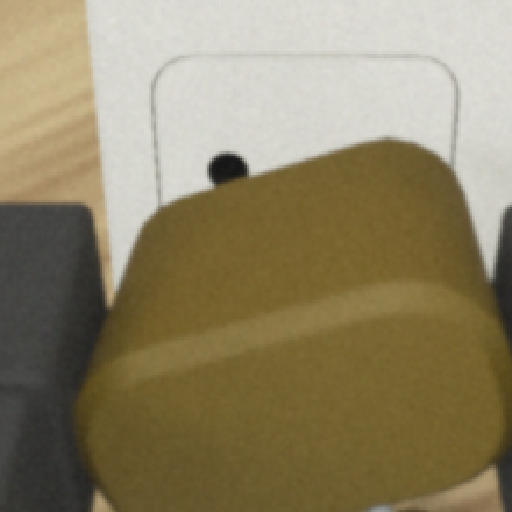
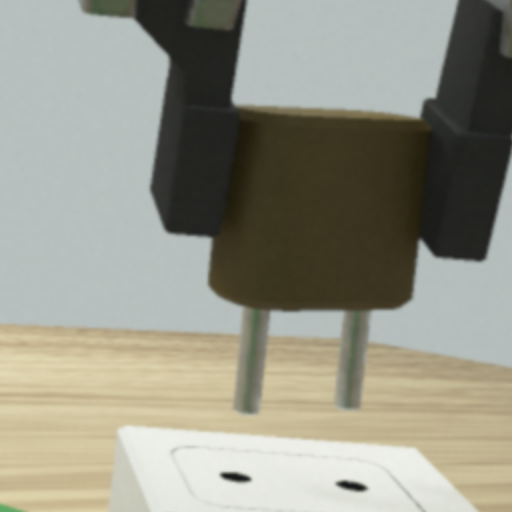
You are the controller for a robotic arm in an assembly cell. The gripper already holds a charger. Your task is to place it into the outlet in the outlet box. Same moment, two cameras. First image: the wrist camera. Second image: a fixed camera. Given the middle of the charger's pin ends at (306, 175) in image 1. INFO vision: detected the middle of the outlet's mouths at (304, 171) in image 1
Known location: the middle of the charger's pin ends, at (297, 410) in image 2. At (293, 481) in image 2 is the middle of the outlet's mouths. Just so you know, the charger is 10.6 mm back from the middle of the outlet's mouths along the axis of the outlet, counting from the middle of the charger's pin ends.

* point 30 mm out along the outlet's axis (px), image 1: (305, 293)
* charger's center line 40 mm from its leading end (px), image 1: (296, 372)
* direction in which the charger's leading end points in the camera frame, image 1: [0.03, -0.48, 0.87]
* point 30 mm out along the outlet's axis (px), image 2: (318, 299)
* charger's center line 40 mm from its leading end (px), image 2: (323, 165)
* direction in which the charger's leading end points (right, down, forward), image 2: [-0.07, 0.98, 0.16]
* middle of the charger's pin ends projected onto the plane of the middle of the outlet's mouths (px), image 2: (288, 473)
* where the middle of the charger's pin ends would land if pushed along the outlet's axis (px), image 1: (306, 140)
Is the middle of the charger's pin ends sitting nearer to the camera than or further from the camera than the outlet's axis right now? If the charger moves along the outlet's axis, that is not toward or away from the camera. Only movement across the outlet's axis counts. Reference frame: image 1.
nearer
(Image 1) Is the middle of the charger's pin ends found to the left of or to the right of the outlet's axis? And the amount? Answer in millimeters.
right, 0.2 mm
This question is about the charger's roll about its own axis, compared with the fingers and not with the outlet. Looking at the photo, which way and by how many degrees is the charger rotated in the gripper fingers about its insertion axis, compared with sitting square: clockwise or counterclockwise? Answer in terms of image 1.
counterclockwise, 19°
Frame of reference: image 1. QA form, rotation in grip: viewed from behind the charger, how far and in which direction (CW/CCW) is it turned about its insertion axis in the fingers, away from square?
19° CCW
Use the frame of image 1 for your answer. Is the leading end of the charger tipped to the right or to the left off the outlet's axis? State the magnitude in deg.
right, 1°
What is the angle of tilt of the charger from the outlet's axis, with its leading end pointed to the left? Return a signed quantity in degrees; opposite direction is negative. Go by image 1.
-1
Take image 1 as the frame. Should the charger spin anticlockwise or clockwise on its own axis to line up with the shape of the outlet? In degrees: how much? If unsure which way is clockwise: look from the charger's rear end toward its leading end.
clockwise, 19°
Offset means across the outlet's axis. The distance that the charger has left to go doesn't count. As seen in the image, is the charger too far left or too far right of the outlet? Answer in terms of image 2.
Too far left
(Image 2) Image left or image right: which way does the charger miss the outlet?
Image left
